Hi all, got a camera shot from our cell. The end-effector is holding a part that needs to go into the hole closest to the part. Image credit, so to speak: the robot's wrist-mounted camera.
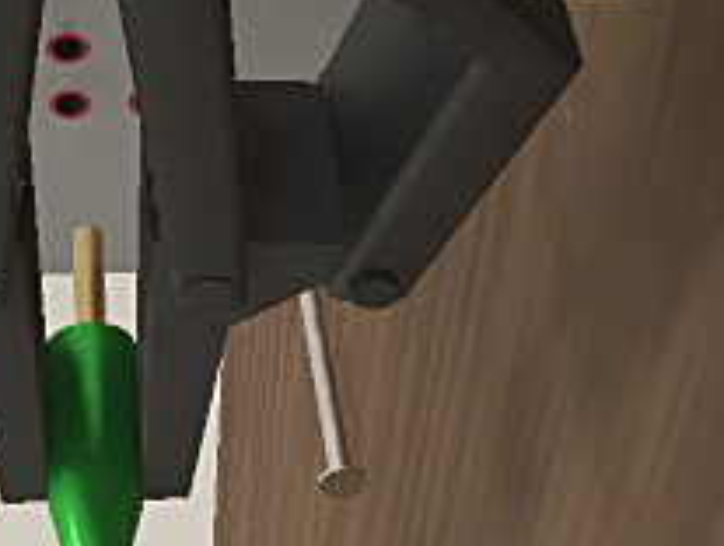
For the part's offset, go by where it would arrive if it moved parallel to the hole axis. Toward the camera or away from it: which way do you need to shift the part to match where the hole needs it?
Away
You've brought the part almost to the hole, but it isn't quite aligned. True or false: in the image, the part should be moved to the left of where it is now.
True
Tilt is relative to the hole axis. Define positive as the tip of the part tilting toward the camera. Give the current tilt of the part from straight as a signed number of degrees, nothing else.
2.6
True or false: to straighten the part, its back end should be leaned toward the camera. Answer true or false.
true
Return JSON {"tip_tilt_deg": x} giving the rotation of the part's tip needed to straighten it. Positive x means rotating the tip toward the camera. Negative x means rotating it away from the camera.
{"tip_tilt_deg": -2.6}
